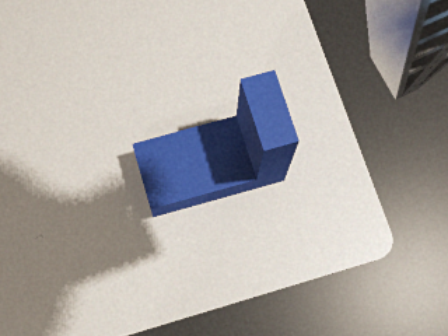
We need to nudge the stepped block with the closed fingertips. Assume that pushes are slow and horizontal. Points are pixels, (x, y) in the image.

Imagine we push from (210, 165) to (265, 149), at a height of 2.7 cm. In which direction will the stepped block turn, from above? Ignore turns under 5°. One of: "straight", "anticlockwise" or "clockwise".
anticlockwise
